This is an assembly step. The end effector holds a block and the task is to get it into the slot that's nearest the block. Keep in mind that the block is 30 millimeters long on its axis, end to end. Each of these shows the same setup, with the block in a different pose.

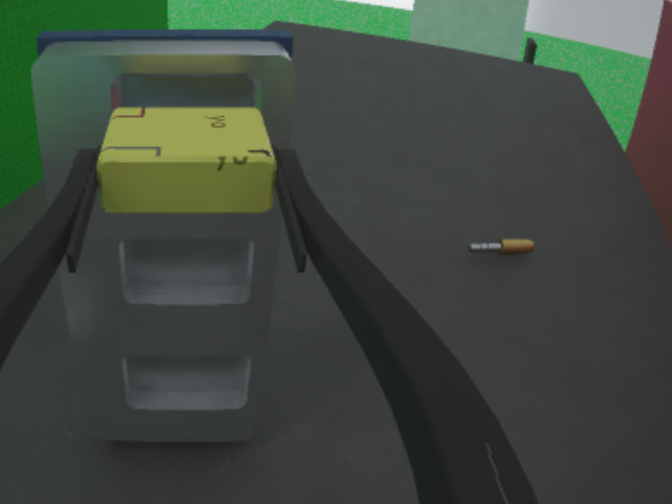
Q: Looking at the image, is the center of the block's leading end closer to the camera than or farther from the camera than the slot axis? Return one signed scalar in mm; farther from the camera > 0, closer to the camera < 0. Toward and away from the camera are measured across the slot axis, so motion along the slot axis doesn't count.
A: 0.0

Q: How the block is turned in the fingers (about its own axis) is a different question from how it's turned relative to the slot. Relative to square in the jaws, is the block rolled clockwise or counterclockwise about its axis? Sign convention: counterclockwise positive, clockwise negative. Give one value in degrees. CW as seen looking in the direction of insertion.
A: 0

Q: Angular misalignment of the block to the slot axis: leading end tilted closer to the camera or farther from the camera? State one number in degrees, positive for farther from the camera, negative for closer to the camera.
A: 0

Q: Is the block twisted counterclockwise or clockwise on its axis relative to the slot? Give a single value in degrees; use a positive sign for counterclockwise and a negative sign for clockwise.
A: 0

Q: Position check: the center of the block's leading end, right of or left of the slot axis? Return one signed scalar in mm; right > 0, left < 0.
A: 0.0

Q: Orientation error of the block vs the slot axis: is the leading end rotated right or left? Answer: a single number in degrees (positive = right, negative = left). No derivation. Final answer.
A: 0

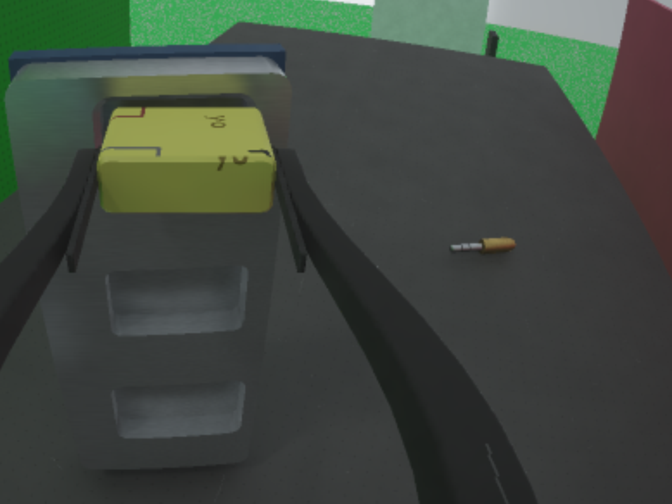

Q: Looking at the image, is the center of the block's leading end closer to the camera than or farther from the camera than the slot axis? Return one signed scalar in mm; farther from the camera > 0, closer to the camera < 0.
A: -0.9

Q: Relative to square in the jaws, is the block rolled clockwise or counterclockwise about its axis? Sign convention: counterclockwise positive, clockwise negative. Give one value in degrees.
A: 0

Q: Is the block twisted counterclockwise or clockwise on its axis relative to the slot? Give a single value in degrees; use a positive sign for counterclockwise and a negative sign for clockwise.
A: 0

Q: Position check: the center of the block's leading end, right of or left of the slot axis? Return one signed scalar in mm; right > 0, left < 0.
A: 3.0

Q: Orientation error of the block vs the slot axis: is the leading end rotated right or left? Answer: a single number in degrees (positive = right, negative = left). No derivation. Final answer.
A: 4

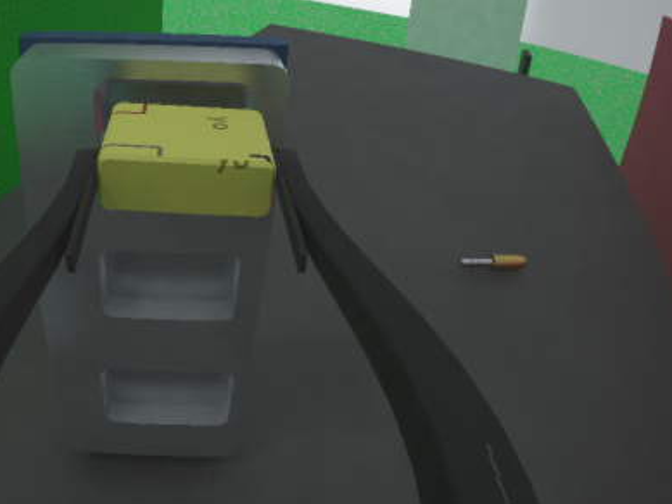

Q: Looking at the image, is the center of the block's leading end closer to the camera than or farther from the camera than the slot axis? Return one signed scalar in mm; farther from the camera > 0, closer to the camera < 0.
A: 0.6

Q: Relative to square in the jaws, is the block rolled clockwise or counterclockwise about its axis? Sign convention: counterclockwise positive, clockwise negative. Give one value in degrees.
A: -3

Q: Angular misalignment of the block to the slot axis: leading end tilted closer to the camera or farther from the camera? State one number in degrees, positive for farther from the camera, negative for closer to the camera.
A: -1

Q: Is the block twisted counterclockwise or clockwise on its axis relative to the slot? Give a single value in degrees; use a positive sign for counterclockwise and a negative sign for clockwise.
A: -1

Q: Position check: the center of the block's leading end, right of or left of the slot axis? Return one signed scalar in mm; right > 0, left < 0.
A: 3.9

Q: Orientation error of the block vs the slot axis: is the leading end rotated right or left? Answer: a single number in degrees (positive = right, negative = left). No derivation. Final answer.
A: 0

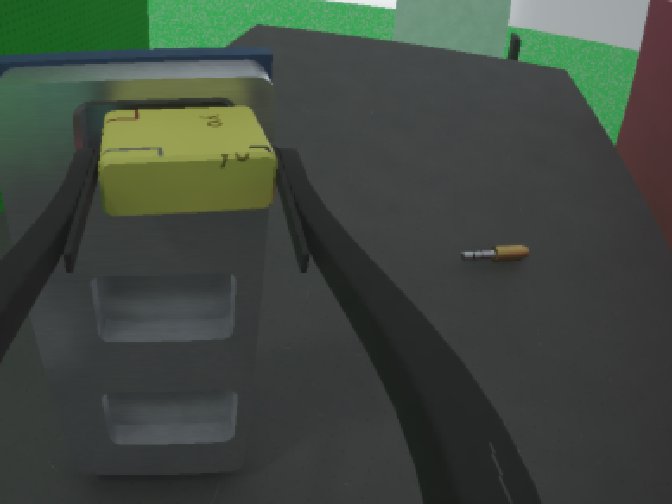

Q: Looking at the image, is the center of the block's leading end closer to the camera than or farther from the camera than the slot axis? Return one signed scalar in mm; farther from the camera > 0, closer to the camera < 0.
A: -1.0

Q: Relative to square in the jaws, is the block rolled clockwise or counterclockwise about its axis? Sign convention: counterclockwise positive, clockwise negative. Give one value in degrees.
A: 0

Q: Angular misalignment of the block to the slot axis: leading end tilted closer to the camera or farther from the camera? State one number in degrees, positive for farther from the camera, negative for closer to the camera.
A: 1

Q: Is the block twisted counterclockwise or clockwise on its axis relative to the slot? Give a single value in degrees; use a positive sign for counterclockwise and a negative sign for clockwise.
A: -1

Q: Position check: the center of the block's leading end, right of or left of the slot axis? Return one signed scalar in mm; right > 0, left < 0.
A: 6.4

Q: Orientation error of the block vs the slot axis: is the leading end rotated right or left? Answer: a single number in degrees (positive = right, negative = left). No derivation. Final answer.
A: -3

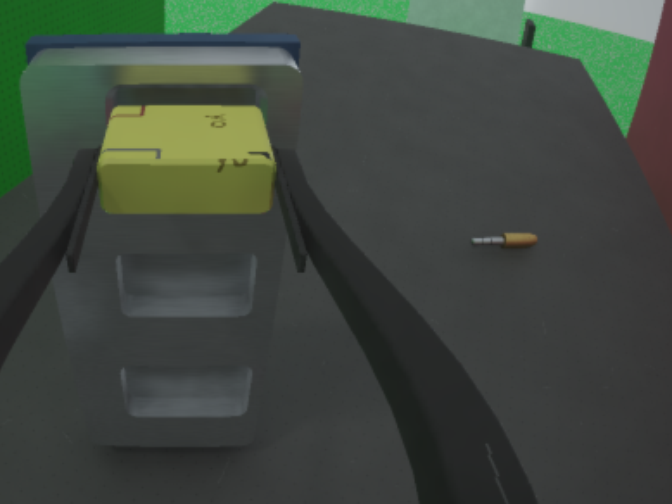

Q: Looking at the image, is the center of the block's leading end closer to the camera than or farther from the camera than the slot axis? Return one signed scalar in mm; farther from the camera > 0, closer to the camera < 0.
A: 0.0

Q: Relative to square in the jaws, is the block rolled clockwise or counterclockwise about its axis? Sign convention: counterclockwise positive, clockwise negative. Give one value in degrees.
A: 0

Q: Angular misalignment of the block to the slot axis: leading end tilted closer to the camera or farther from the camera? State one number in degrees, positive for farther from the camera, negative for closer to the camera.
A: 0

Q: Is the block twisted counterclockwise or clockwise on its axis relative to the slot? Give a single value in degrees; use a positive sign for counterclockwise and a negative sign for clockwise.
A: 0

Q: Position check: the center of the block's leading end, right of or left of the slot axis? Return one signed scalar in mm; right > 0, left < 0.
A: 0.0

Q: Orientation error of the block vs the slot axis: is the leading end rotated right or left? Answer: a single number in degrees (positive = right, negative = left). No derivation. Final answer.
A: 0

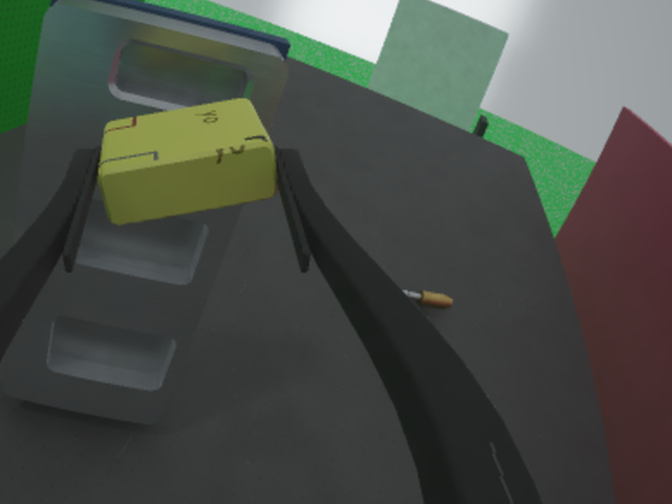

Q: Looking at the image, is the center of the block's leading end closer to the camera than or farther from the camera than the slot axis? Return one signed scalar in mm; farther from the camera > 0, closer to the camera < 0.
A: 4.0

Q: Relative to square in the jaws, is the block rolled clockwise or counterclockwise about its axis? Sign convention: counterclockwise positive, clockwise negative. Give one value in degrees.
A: 9

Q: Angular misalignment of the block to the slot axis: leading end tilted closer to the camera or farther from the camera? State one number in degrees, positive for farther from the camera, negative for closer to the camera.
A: 1

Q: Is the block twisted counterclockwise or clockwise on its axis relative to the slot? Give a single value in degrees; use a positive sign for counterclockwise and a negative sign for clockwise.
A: 23

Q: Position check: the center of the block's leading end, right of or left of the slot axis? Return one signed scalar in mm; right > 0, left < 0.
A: 0.2

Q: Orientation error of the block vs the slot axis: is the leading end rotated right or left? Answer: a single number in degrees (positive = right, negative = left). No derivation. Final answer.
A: -4

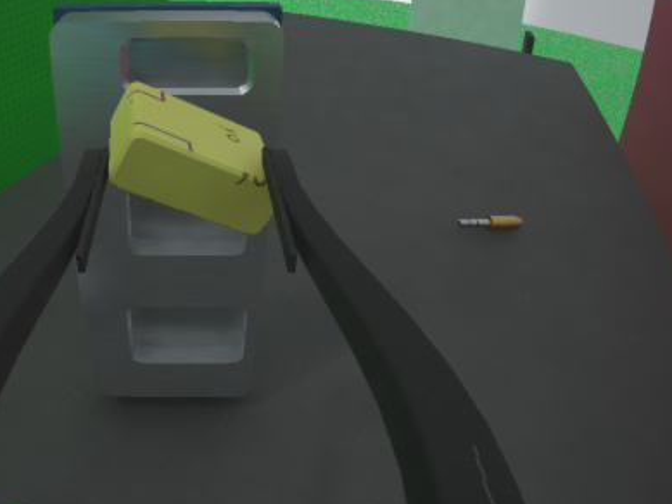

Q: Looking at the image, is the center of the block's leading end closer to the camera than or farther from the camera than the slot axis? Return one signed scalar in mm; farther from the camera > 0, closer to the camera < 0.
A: 3.0

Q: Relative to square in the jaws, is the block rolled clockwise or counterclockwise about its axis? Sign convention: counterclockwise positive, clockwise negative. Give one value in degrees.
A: -27

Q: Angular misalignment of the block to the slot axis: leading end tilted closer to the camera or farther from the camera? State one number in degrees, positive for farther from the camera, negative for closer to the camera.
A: -2

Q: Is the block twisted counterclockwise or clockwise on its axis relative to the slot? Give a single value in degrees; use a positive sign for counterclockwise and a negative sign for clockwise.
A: -27

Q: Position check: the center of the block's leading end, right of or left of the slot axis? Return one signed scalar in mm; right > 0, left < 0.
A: -0.2

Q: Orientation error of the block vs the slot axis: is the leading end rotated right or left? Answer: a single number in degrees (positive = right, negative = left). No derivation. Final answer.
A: -6

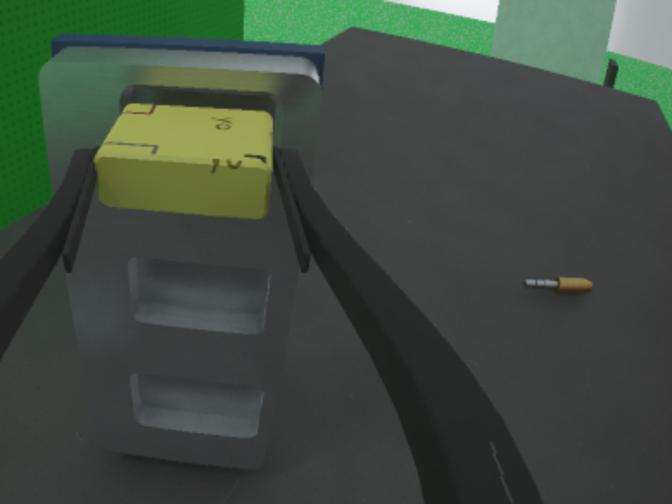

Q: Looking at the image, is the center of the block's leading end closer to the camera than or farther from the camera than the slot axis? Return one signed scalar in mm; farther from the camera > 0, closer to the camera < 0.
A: 0.6

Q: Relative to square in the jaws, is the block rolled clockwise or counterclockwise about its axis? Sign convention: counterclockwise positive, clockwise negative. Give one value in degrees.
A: 0

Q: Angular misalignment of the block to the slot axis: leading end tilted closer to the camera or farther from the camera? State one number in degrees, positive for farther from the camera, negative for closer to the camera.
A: 0

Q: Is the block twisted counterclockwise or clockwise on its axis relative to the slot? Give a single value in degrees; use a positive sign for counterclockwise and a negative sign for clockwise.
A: 0

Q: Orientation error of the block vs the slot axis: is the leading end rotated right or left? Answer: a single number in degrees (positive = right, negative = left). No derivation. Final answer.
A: -1
